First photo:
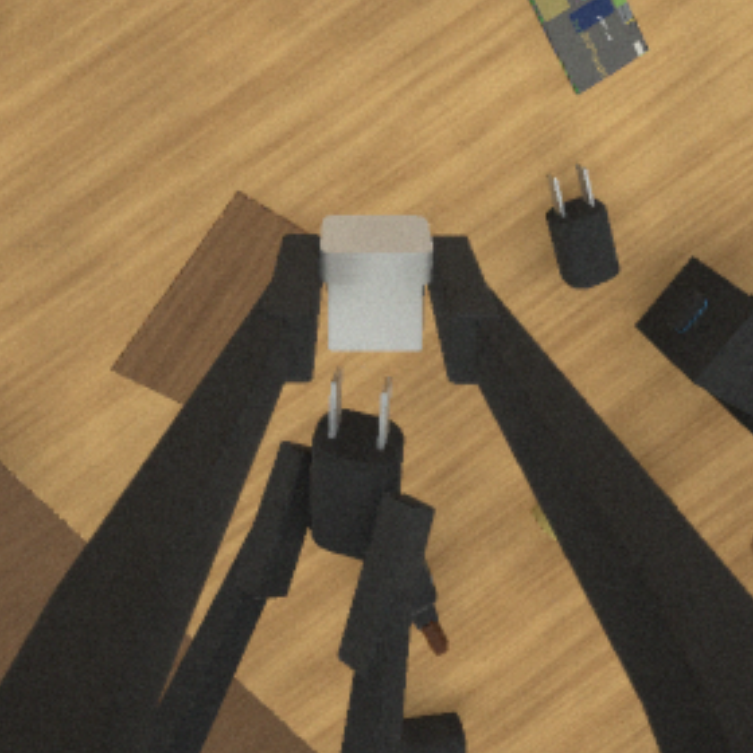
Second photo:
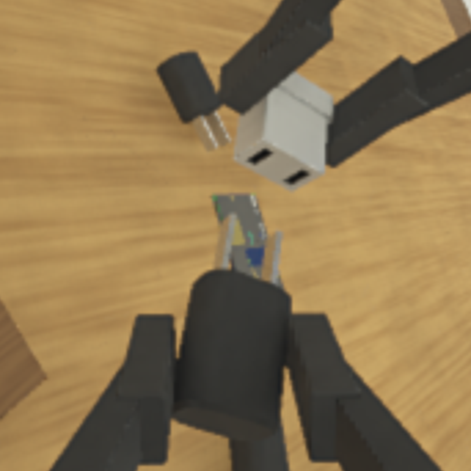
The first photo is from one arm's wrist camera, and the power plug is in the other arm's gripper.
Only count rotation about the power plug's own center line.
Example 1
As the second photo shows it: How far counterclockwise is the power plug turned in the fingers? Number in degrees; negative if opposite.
-23
